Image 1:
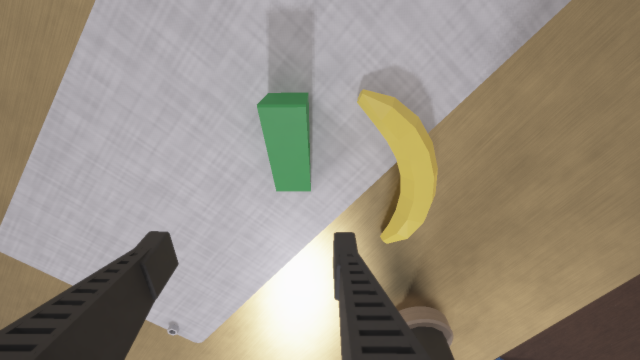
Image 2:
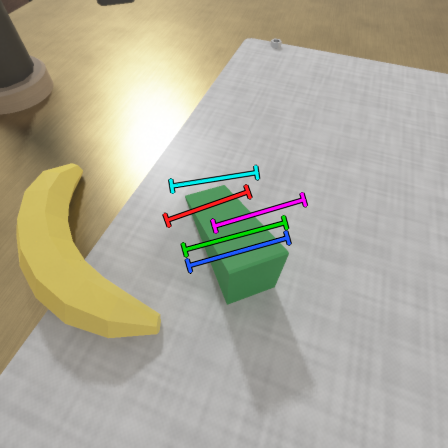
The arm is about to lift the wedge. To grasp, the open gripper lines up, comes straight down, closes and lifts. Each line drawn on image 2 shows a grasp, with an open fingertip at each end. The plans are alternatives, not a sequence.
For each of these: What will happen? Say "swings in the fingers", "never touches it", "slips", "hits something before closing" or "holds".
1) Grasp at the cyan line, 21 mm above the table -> never touches it
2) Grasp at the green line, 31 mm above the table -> holds
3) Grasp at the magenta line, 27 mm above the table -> hits something before closing
